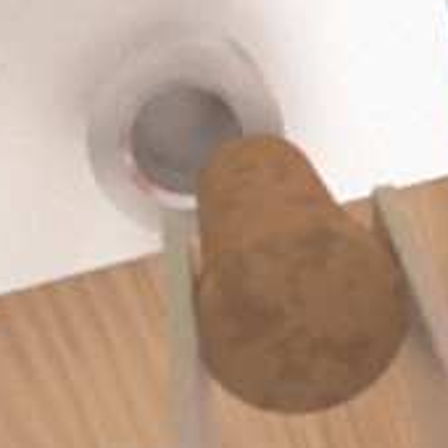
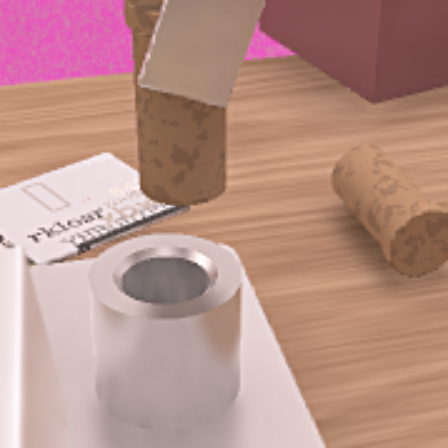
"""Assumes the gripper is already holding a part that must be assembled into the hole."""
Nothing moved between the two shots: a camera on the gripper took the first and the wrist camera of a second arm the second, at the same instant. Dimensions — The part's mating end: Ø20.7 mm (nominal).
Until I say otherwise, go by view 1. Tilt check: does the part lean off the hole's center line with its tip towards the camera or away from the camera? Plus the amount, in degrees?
away, 1°
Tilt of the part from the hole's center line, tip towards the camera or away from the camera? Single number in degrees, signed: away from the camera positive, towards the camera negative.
1
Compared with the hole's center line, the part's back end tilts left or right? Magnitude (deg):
right, 1°
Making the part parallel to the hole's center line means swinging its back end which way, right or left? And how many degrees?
left, 1°
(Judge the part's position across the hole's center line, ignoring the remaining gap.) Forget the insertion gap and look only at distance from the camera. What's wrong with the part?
Too far from the camera.
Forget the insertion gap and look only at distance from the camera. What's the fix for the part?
Move it toward the camera.
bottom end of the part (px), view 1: x=258, y=194
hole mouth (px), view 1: x=187, y=144
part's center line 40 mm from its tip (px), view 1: x=295, y=298
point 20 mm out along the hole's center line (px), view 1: x=187, y=177
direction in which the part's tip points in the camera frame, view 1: [-0.11, -0.32, 0.94]
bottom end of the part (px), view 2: x=183, y=184
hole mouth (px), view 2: x=165, y=274
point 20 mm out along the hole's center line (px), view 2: x=163, y=200
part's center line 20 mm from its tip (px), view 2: x=181, y=107
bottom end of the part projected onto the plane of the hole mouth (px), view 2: x=184, y=248
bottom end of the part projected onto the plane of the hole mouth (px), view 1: x=250, y=164
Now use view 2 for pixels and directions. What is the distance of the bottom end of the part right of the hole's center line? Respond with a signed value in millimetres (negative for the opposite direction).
4.7
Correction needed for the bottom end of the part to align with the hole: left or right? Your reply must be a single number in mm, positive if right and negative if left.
-4.7
